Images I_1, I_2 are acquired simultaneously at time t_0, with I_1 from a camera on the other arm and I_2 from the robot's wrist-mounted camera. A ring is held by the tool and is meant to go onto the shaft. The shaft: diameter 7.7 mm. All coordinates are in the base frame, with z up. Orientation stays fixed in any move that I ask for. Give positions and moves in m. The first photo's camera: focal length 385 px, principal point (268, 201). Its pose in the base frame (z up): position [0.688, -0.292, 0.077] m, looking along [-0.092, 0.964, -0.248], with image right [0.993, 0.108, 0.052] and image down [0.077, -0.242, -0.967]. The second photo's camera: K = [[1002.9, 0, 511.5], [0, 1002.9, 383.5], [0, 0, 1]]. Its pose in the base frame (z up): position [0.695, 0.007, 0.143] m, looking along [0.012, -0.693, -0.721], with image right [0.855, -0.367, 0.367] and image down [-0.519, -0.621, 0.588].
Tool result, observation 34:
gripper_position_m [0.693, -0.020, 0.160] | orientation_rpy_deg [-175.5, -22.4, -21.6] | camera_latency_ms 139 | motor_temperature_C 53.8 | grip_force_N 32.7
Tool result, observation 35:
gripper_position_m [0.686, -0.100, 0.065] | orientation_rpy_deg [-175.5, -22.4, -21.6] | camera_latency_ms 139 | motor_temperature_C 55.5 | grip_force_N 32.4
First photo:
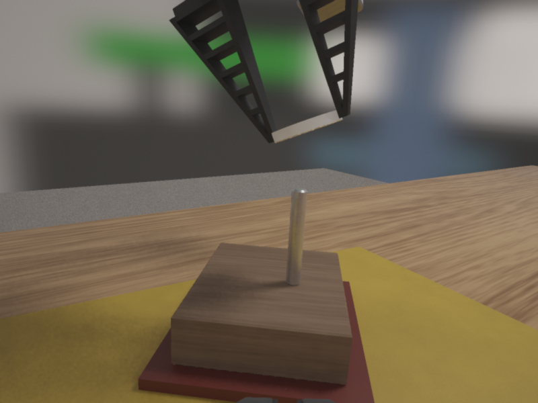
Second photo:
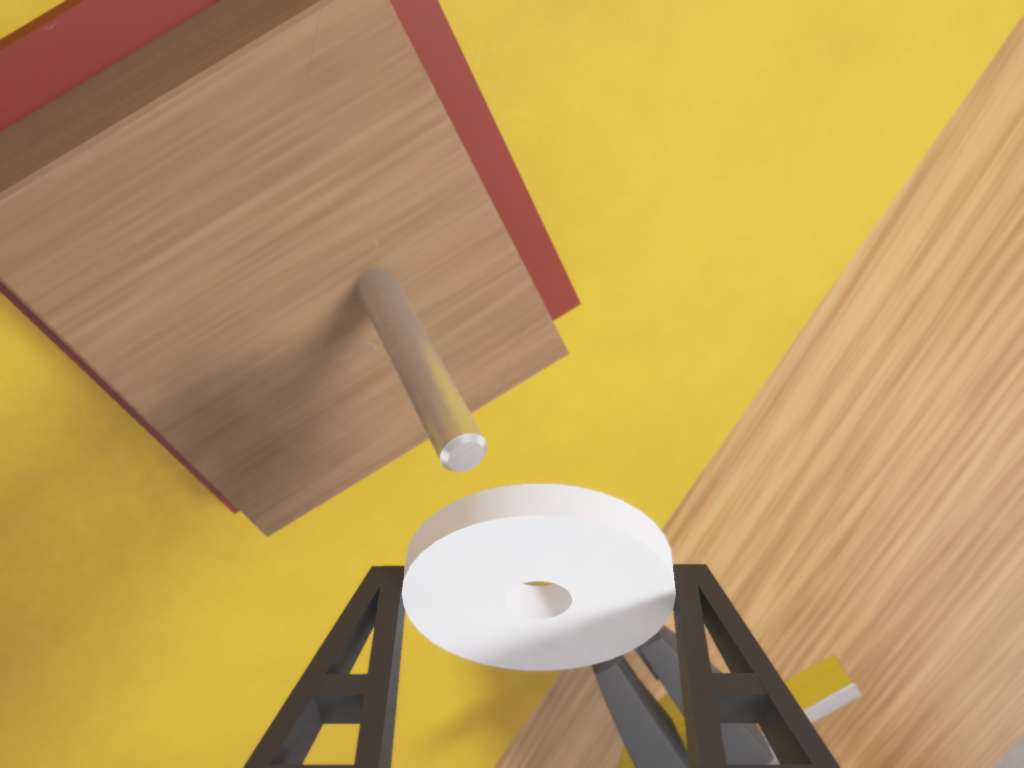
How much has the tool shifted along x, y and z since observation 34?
[-0.007, -0.080, -0.095]
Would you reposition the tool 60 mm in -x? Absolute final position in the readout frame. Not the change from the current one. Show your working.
Now at [0.686, -0.100, 0.065]
Move by [-0.060, 0.000, 0.000]
x: 0.686 - 0.060 = 0.626
y: -0.100 + 0.000 = -0.100
z: 0.065 + 0.000 = 0.065
Final answer: [0.626, -0.100, 0.065]
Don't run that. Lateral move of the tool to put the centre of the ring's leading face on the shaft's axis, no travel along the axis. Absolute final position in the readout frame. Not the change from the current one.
[0.684, -0.104, 0.065]
